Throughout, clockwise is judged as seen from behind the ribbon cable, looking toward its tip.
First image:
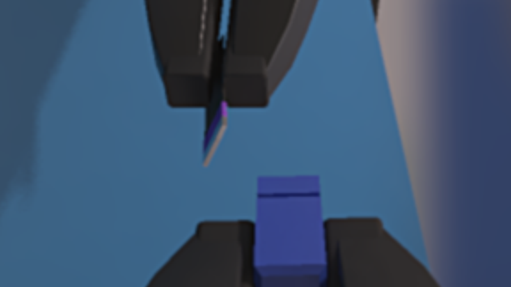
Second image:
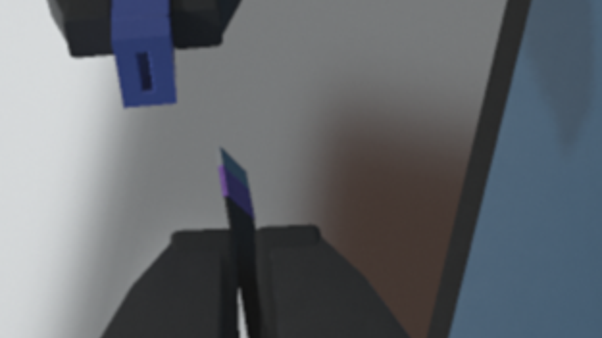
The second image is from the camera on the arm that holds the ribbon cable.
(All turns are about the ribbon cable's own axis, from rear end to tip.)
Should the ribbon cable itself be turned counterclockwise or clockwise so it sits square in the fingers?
clockwise

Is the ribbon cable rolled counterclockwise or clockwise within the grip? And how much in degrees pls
26.0° counterclockwise
